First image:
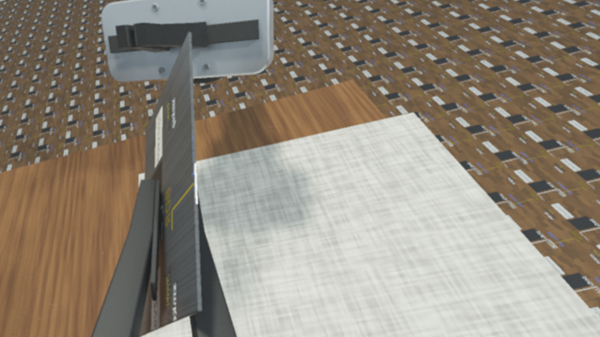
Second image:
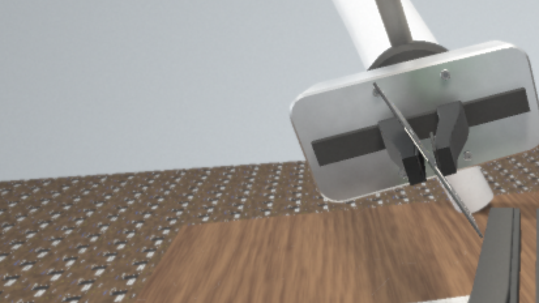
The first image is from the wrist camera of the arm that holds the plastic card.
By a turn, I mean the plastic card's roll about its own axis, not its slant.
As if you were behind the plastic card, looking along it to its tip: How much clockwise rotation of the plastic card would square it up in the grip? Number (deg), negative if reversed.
-18.7
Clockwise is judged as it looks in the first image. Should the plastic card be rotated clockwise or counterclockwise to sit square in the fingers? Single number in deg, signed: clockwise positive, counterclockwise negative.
-18.7
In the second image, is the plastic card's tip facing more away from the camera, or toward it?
toward
